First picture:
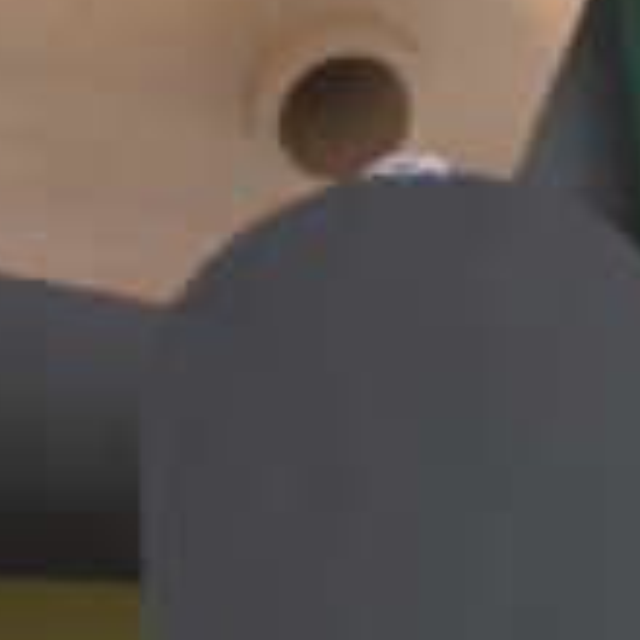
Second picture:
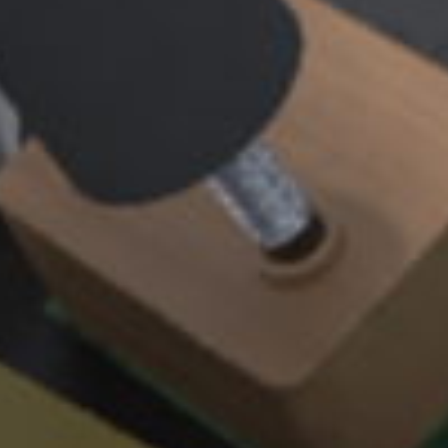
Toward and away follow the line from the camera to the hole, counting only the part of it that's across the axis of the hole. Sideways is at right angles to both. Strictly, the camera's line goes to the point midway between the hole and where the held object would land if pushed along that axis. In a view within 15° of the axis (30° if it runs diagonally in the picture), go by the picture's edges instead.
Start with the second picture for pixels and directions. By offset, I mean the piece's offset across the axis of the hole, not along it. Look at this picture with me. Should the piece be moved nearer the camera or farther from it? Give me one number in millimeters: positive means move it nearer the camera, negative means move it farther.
-3.4 mm
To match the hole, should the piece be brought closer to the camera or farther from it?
Farther
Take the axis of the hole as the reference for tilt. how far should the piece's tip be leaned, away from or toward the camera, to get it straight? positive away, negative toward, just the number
+9°
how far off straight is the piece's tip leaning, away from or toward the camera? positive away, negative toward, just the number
-9°
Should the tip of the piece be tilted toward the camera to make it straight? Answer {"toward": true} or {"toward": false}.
{"toward": false}
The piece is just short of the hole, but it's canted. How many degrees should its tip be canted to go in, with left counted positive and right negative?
+8°
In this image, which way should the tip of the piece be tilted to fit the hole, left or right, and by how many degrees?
Left, 8 degrees
